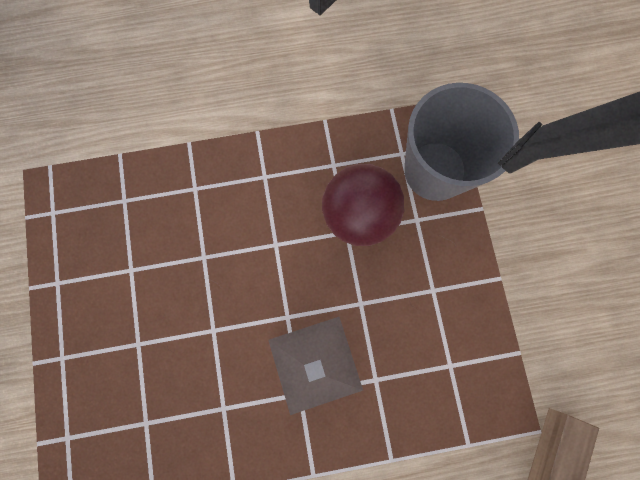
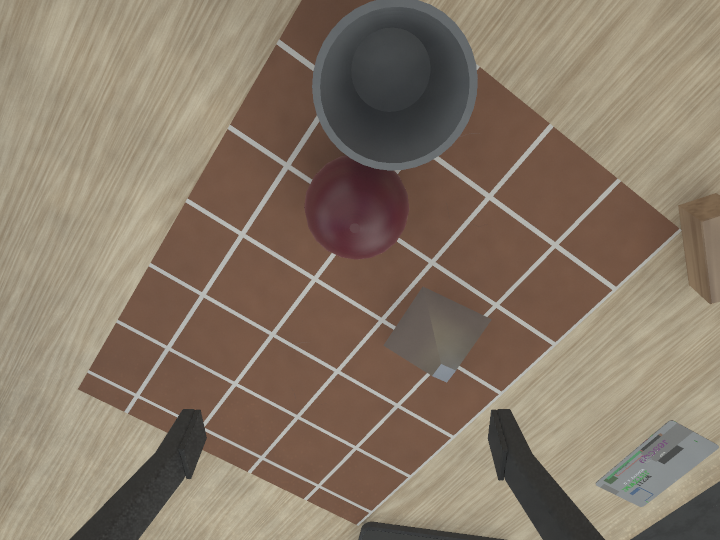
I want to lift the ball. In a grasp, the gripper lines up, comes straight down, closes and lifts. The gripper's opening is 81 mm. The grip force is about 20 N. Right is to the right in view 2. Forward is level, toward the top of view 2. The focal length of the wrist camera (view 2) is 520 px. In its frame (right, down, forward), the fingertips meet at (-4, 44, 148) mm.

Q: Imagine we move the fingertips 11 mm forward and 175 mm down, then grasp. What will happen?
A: It's held firmly, and lifts cleanly.

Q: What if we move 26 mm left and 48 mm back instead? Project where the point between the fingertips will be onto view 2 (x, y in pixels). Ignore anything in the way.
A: (266, 530)

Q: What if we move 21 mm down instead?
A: (348, 373)

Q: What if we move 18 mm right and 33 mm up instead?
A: (416, 531)

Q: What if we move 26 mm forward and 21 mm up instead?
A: (338, 405)

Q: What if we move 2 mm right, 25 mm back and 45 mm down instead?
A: (358, 387)

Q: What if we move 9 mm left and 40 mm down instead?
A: (324, 340)

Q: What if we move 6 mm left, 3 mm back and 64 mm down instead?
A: (339, 313)

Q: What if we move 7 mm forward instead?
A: (344, 404)
